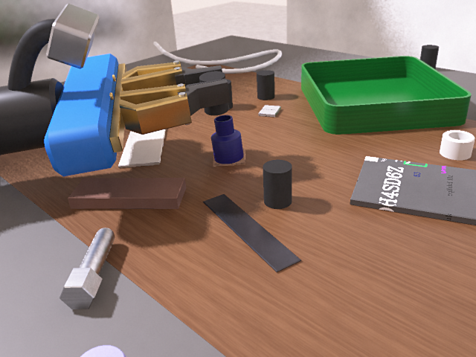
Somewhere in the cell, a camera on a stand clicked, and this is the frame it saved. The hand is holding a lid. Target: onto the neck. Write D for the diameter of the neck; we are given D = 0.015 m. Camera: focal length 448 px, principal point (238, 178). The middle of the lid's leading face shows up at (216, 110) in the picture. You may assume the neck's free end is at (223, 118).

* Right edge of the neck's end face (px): (232, 117)
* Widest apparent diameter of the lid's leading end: 25 px
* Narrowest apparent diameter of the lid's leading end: 11 px
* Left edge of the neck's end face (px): (213, 119)
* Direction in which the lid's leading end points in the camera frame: [0.10, 0.81, 0.57]
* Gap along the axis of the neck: 9.0 mm
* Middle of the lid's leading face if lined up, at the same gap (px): (221, 107)
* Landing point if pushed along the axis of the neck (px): (218, 120)
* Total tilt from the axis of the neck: 6°
